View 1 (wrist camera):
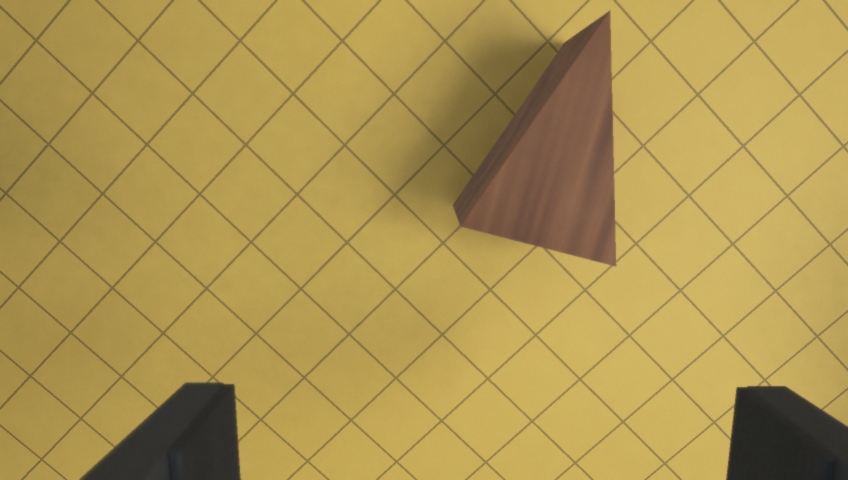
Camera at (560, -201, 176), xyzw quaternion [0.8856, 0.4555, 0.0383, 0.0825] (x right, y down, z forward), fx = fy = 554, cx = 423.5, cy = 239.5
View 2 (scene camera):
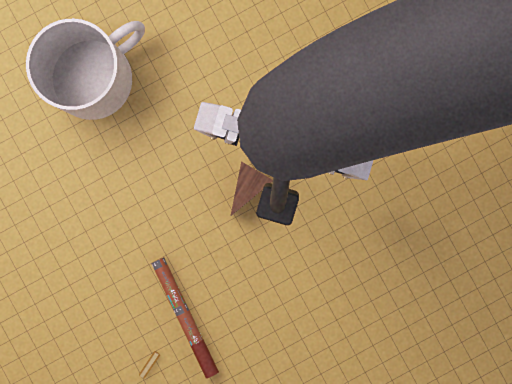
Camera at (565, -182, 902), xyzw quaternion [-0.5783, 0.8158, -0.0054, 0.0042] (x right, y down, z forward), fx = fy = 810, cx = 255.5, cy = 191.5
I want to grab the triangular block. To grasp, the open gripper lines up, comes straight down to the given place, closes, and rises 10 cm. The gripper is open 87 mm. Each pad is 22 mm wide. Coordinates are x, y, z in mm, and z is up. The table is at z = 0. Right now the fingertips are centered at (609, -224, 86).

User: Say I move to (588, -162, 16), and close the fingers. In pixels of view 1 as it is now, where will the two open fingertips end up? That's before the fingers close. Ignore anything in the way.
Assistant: (446, 137) and (753, 138)

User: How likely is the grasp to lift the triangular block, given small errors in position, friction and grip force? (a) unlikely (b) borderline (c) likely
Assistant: c
